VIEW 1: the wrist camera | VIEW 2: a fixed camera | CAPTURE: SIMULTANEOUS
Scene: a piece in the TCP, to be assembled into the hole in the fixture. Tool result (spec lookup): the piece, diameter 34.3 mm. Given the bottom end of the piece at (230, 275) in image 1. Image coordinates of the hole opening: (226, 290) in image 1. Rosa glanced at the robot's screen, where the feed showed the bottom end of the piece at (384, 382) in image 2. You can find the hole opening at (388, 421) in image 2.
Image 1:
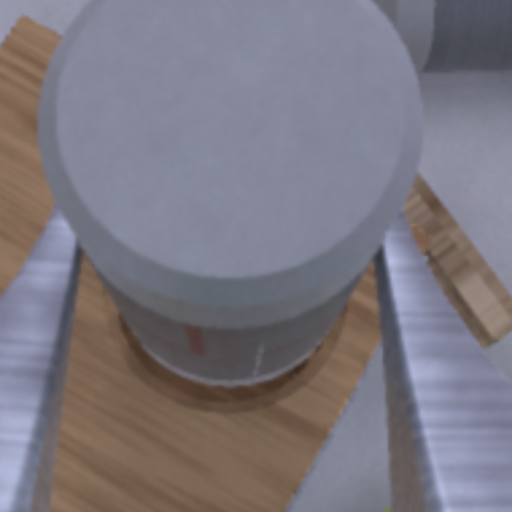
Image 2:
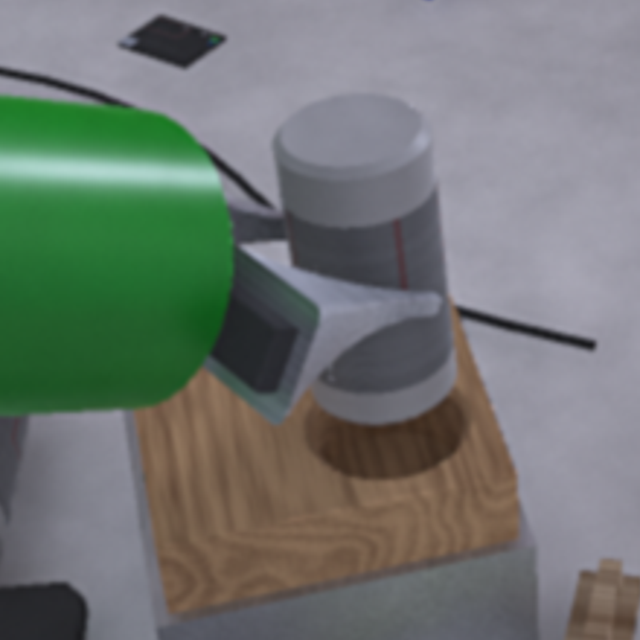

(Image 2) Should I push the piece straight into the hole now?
Not yet. Tilt the piece's upper end 2.8° closer to the camera, pivoting on its leading end. Then push it straight in.
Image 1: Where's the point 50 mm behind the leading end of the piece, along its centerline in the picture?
(230, 175)
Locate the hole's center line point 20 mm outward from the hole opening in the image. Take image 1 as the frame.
(234, 264)
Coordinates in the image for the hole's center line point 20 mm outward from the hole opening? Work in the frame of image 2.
(382, 358)
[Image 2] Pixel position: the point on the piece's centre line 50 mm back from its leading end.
(361, 206)
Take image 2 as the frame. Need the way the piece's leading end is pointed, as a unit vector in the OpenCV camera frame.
[0.02, 0.82, 0.58]
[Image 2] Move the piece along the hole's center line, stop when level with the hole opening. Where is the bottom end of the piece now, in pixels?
(388, 421)
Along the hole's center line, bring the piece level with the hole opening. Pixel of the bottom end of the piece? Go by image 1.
(226, 290)
